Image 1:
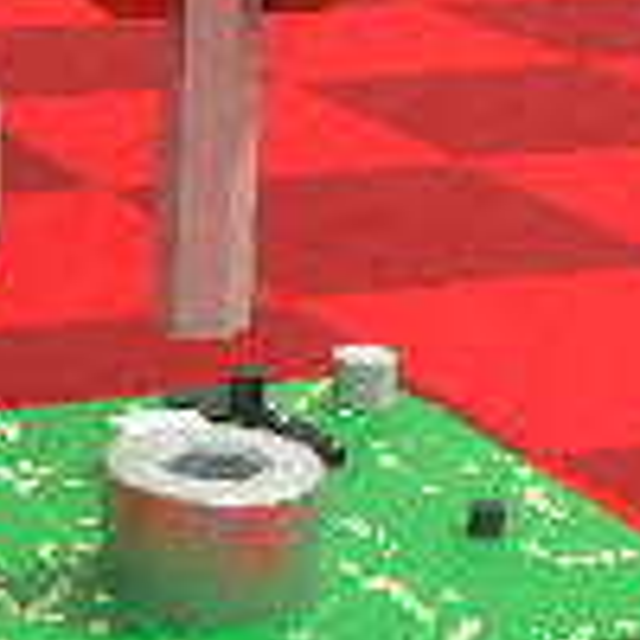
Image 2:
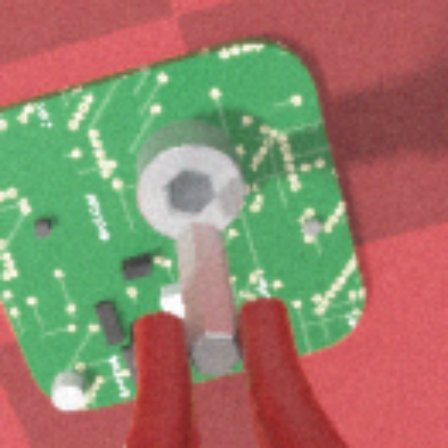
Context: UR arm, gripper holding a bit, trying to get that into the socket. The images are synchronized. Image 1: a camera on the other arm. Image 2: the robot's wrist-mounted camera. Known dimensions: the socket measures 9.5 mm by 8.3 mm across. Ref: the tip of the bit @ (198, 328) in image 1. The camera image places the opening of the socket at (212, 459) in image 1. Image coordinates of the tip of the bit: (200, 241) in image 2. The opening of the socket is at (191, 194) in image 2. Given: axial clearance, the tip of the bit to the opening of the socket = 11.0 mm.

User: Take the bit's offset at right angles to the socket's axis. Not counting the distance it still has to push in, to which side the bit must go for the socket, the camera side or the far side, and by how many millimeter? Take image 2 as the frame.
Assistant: To the camera side, 3.7 mm.
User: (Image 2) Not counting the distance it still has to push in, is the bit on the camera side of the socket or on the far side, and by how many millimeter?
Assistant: On the far side, 3.7 mm.
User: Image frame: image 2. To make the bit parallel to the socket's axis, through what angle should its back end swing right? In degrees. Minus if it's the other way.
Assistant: 0.0
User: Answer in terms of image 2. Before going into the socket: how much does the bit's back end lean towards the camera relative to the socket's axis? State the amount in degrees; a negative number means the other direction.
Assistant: 0.0
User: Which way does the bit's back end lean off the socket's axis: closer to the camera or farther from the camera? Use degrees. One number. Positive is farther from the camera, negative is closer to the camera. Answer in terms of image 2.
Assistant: 0.0
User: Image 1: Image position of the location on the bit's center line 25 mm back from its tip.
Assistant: (209, 50)
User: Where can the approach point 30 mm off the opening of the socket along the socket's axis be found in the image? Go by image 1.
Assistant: (225, 127)
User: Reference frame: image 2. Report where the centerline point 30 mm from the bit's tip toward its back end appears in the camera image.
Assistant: (212, 334)
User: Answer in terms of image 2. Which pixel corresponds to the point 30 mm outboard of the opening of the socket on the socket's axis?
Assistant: (201, 279)
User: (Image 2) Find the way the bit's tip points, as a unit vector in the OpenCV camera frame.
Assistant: [-0.12, -0.58, 0.81]
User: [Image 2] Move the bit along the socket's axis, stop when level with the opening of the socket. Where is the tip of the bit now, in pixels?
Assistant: (196, 211)
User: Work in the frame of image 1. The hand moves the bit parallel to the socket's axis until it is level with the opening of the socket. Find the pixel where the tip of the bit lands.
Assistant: (194, 446)
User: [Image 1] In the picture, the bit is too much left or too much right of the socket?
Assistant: Too much left
